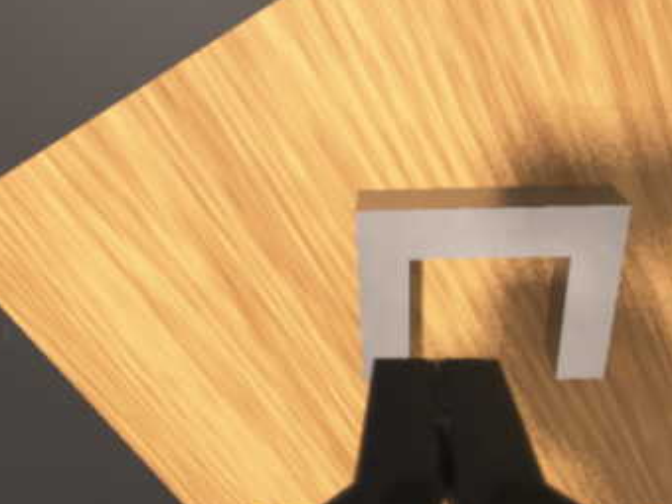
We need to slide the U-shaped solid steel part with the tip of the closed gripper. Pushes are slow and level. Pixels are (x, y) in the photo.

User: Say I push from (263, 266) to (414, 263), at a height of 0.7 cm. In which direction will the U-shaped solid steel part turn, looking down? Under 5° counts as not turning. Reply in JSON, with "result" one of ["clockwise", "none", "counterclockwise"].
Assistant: {"result": "none"}
